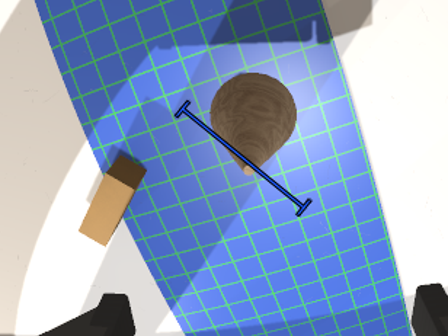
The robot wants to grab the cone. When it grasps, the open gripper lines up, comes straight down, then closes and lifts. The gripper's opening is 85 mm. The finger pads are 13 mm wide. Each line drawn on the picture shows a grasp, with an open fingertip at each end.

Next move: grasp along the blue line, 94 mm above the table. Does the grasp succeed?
Yes
